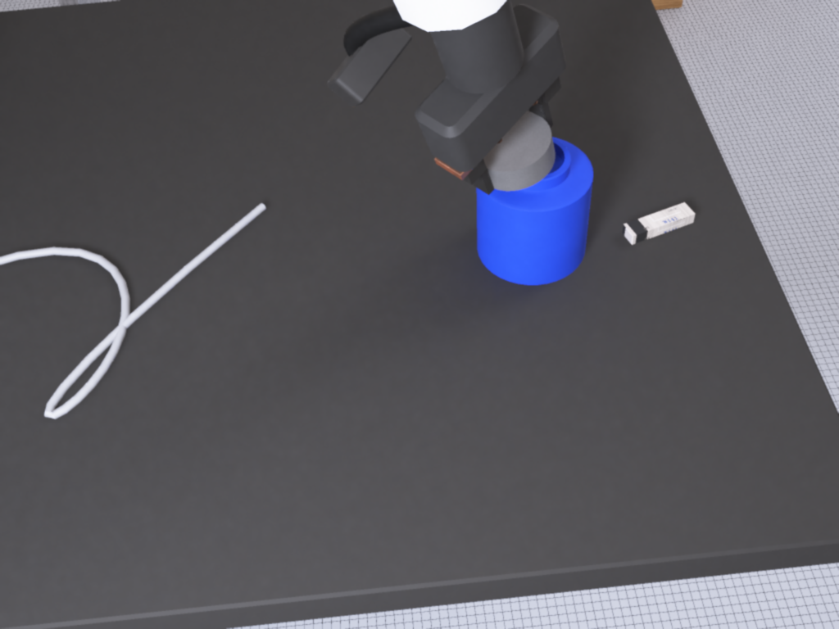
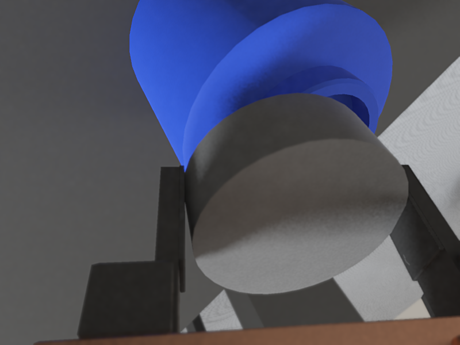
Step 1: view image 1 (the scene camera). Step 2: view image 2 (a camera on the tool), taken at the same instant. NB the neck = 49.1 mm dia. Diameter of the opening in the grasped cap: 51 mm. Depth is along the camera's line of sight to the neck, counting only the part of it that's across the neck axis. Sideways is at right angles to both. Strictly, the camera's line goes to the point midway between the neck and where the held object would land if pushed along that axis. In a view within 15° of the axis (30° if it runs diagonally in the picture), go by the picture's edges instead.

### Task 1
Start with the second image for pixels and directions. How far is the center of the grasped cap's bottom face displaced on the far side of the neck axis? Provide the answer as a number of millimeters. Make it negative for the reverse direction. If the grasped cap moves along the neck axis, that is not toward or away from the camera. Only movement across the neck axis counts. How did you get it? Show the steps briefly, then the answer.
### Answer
The second image: leading end at (277,178), neck at (316,150)
The first image: leading end at (515,160), neck at (535,156)
Let g be the gap along the axis, d the offset away from the second image's camera, and s the offset to the right in the second image
s ≈ -14.2 mm
In the second image it looks -1.5 mm out along the axis: 0.82 g + 0.58 d + 0.04 s = -1.5
In the first image it looks -13.3 mm across the axis (right is positive): 1.0 d = -13.3
Solving: g = 8.3 mm, d = -13.3 mm
So: -13.3

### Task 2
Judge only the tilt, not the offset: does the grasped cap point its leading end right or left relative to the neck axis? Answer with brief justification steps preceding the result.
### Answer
Leading end at (277,178)
10 mm back along its center line: (289,203)
If it were straight, that would be at (296,202)
The difference has a component of 5.2 px left
At about 3.78 px/mm, that's 5.2 / 3.78 = 1.4 mm
Its tail end leans asin(1.4 / 10) = 8° that way, so its leading end points right
So: right

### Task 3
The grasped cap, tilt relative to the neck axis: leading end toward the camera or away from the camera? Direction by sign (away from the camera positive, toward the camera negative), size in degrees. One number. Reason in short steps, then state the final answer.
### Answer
Leading end at (277,178)
10 mm back along its center line: (289,203)
If it were straight, that would be at (296,202)
The difference has a component of 3.5 px toward the camera
At about 2.03 px/mm, that's 3.5 / 2.03 = 1.7 mm
Its tail end leans asin(1.7 / 10) = 10° that way, so its leading end points away from the camera
So: 10
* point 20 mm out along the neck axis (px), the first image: (536,133)
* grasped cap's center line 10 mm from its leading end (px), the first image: (512,150)
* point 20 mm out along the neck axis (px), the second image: (356,192)
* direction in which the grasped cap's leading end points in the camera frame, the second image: [-0.20, -0.63, 0.75]
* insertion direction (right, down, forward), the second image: [-0.40, -0.63, 0.66]
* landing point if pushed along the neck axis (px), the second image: (263,160)
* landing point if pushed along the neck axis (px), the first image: (514,169)

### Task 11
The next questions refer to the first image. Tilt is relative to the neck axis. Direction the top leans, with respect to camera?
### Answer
Toward the camera.

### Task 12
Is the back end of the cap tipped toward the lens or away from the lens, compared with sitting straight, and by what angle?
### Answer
Toward the lens, 8°

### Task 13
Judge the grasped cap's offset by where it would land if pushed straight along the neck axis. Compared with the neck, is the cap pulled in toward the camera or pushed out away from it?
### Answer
Pulled in
